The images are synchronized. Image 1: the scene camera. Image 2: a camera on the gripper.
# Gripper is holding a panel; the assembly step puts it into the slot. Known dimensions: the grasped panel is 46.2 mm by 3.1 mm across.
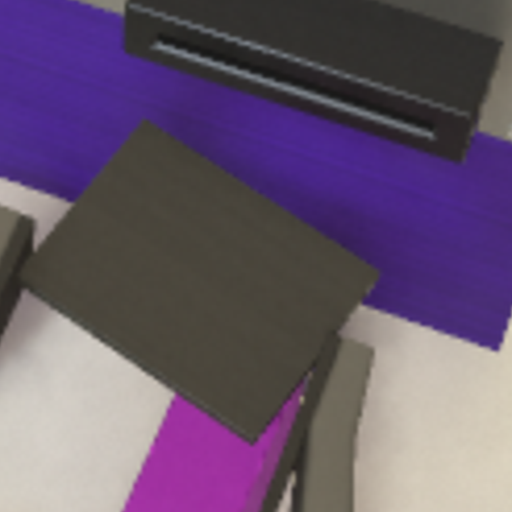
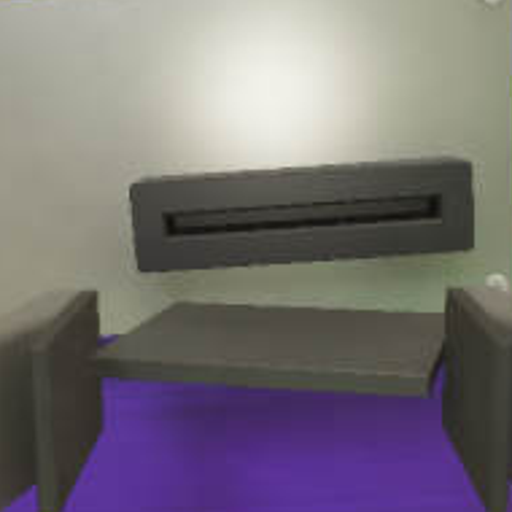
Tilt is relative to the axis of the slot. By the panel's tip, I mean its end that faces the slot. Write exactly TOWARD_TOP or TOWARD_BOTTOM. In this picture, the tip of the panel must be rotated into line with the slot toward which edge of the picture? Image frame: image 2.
TOWARD_BOTTOM
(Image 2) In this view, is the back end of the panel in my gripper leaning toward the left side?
Yes
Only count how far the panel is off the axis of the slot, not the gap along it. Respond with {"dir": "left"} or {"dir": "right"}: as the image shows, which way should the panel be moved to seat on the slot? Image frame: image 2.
{"dir": "left"}
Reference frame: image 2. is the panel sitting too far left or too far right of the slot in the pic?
too far right
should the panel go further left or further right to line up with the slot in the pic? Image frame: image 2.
further left
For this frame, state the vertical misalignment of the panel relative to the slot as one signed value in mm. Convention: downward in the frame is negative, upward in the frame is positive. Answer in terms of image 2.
-14.5 mm
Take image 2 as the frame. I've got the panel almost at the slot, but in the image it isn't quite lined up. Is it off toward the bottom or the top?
bottom
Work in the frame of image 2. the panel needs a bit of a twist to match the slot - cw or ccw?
ccw
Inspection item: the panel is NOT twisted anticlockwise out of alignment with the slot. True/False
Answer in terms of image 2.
True
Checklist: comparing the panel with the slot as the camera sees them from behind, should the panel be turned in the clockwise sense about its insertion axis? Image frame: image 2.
No
